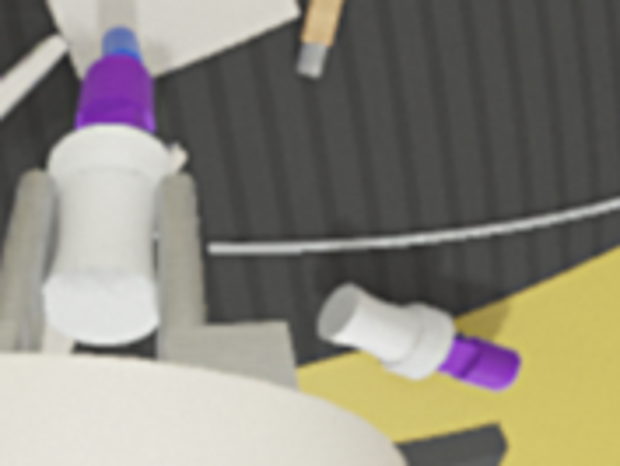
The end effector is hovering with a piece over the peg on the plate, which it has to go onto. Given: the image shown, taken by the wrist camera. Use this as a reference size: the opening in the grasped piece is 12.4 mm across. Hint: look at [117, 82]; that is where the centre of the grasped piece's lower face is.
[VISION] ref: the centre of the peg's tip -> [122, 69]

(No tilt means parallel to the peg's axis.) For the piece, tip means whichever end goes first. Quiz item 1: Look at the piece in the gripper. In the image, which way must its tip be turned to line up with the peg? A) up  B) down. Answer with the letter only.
B
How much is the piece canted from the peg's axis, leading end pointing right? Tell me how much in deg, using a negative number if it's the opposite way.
3.0
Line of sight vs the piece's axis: 30.9°
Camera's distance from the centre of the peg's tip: 22.9 cm
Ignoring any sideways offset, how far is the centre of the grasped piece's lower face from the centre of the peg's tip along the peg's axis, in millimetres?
Hard to tell when looking along the axis: probably 0 to 23 mm. A side view would help.
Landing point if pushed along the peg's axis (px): [117, 70]
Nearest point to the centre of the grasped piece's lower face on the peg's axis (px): [123, 81]
